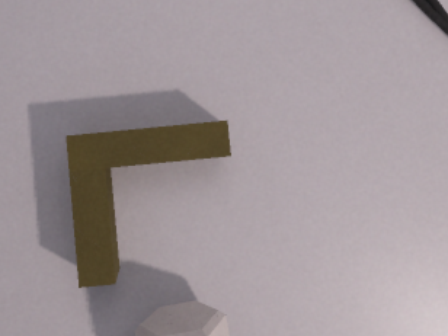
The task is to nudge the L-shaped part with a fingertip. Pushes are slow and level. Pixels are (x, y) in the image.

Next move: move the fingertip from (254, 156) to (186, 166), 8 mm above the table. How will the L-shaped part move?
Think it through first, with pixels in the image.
In the image, it goes mostly left.
The center of mass is at (127, 176).
The push's line passes through the center of mass.
Pushing left, through the center of mass, slides it with almost no turn.
Answer: It slides along with almost no turn.
